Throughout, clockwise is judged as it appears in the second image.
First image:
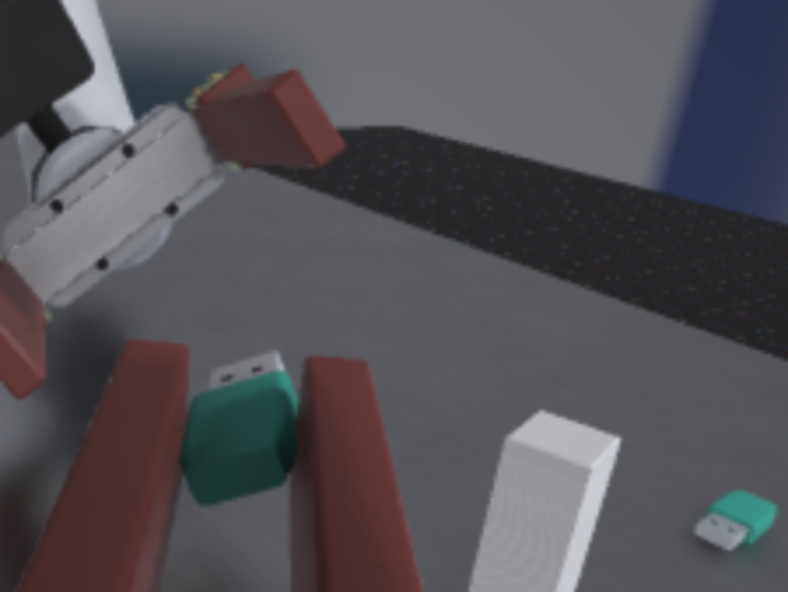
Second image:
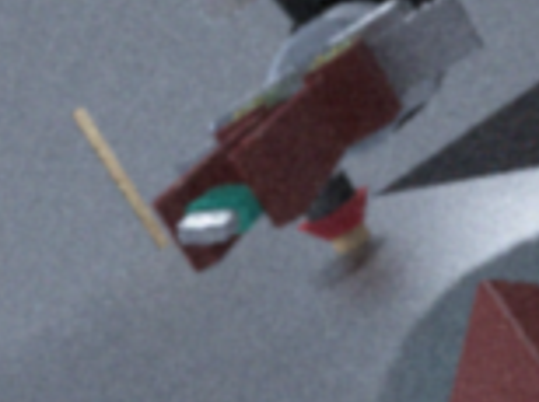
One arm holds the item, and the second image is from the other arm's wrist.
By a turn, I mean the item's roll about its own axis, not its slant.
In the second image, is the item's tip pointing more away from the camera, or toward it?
toward

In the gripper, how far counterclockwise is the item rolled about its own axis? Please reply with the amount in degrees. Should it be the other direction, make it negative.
-24

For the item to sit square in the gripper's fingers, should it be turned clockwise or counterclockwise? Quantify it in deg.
24° counterclockwise
